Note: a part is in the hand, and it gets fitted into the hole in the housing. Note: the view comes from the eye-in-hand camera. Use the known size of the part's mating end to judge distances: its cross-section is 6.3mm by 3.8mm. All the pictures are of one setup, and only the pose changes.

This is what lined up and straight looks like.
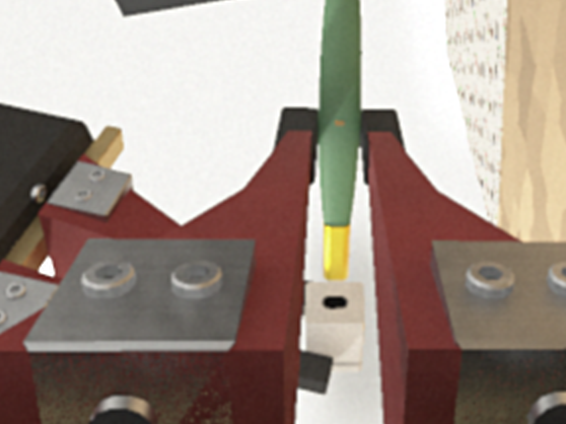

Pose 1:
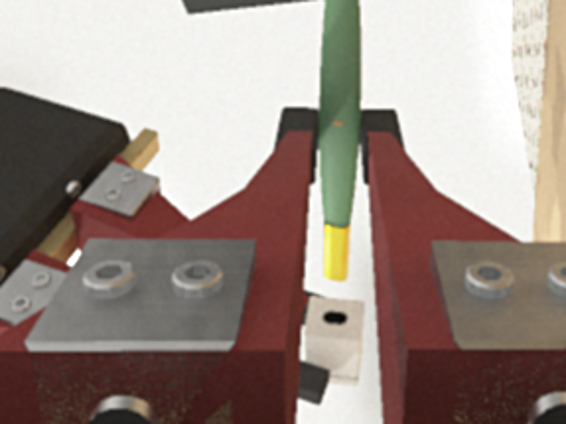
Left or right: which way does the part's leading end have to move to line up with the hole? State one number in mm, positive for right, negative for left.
+0.1
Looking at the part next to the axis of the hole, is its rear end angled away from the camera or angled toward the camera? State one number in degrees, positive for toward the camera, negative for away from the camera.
0.0
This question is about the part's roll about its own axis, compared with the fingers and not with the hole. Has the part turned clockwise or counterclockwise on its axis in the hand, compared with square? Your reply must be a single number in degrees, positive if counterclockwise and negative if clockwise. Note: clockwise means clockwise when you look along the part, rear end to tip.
-12.7
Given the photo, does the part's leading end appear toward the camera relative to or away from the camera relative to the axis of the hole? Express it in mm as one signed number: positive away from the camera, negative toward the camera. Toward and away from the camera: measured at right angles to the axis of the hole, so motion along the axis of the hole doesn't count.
-1.6
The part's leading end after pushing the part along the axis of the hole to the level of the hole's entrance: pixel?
(334,322)
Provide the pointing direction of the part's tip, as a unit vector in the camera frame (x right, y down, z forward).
[-0.05, 0.76, 0.64]
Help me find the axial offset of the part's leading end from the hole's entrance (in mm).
19.8

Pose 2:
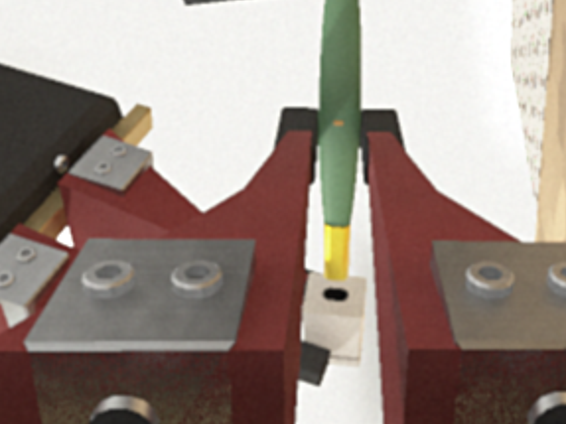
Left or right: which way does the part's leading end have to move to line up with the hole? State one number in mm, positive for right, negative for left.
0.0
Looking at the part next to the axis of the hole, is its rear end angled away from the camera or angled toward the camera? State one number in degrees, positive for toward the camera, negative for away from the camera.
+0.1
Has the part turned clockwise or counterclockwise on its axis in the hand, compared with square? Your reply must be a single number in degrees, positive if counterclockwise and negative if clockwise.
-6.3
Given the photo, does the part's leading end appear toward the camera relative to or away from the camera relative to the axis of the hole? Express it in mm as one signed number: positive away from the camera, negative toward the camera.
0.0
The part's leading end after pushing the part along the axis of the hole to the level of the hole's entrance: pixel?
(335,294)
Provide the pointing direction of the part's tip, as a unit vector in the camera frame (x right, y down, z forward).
[-0.05, 0.76, 0.64]
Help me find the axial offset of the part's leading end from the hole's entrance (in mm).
7.8
